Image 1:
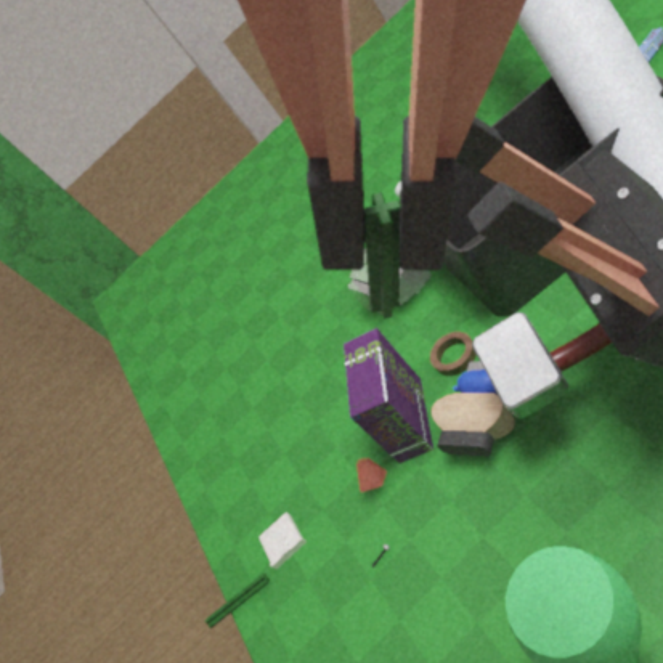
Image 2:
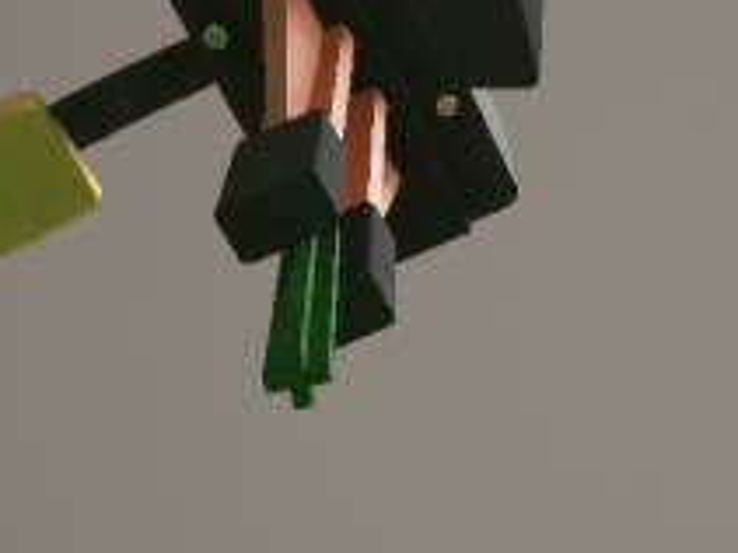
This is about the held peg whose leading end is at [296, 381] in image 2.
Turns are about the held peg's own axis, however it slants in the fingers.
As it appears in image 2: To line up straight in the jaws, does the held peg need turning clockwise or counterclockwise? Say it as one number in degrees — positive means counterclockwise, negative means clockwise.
15.5

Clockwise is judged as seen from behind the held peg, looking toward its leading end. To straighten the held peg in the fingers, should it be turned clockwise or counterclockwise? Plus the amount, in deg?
Clockwise, 15.5°

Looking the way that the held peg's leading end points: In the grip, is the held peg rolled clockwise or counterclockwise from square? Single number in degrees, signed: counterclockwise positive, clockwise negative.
15.5
